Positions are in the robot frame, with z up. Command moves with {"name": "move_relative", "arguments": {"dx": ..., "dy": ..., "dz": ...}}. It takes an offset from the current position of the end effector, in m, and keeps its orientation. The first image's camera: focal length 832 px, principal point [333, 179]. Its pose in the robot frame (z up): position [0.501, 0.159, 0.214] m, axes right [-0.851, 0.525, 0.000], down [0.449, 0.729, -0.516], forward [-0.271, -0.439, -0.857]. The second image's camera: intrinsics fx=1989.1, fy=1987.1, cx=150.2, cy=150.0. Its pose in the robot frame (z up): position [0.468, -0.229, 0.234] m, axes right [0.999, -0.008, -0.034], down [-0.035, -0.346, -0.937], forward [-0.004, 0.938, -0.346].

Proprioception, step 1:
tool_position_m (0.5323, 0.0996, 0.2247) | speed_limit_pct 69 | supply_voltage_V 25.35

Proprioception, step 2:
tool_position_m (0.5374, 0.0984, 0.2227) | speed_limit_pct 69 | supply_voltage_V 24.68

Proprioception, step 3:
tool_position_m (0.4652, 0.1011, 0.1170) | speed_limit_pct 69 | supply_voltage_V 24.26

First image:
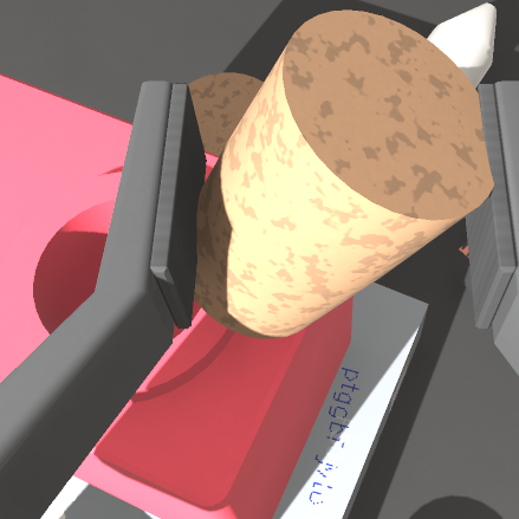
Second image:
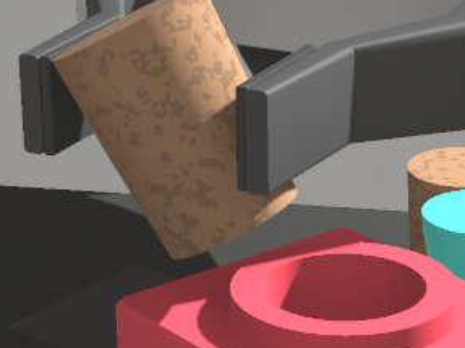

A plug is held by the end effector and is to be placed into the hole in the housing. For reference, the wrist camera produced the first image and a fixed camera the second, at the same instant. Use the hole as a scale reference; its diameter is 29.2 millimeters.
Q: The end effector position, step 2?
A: (0.5374, 0.0984, 0.2227)

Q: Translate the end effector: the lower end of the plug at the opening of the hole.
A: {"name": "move_relative", "arguments": {"dx": 0.0187, "dy": -0.0126, "dz": -0.0073}}

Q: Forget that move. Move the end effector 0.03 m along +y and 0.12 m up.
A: {"name": "move_relative", "arguments": {"dx": 0.0000, "dy": 0.0300, "dz": 0.1200}}
